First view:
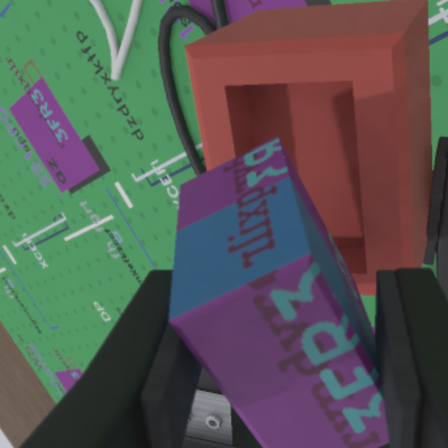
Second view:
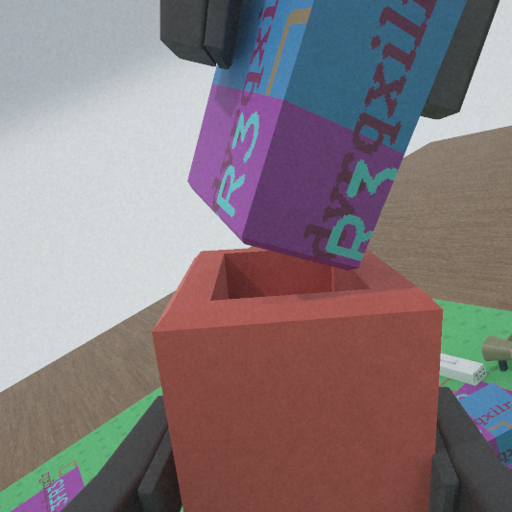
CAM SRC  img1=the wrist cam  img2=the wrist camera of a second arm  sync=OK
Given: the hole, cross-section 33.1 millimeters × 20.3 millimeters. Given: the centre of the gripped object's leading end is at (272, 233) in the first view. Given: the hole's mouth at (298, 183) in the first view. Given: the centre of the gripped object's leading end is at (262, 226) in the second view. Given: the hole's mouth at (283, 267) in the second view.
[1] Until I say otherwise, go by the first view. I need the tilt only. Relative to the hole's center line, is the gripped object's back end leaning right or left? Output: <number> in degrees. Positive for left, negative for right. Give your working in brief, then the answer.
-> Leading end at (272, 233)
30 mm back along its center line: (295, 358)
If it were straight, that would be at (195, 350)
The difference has a component of 95.0 px right
At about 8.27 px/mm, that's 95.0 / 8.27 = 11.5 mm
Its back end leans asin(11.5 / 30) = 23° that way, so its leading end points left
Final answer: -23

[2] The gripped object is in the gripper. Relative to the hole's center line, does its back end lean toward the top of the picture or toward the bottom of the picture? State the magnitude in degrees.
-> 1 degree down

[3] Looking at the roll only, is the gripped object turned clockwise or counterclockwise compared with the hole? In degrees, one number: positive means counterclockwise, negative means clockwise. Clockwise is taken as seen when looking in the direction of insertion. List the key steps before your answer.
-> Across its leading end, its midline runs from (231, 252) to (313, 213)
Matched to the hole, that would run from (226, 240) to (317, 225)
So it's rolled about 19° counterclockwise
Final answer: +19

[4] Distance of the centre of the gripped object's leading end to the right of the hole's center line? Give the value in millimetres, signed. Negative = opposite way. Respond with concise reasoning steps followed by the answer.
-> Leading end at (272, 233), hole at (298, 183)
Gap along the axis ≈ 7.3 mm
Pushed straight in, it lands at (285, 213)
Its miss has a component of 13.6 px left
Scale that way ≈ 5.9 px/mm
Offset = 13.6 / 5.9 = 2.3 mm
Final answer: -2.3

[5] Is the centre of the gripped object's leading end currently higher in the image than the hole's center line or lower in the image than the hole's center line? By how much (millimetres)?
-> 5.7 mm lower

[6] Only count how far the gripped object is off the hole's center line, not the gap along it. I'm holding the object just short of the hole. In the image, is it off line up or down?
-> down

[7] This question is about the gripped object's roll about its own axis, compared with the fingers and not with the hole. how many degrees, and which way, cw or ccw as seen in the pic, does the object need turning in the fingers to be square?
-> 24° cw

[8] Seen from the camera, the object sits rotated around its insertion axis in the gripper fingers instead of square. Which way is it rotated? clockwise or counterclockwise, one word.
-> counterclockwise
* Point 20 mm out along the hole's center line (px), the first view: (259, 240)
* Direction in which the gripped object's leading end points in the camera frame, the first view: [-0.14, -0.45, 0.88]
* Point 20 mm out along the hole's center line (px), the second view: (274, 129)
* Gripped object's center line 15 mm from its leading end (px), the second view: (297, 116)
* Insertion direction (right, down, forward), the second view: [0.04, 0.93, 0.36]
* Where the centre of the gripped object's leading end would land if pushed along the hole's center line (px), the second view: (266, 276)
